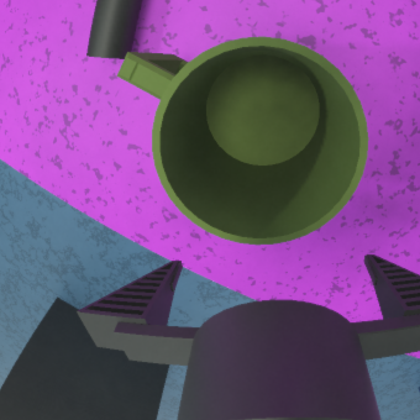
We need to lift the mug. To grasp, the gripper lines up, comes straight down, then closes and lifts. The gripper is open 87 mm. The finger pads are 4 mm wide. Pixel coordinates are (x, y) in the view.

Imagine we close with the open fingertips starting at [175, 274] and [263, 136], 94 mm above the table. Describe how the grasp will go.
It's held firmly, and lifts cleanly.
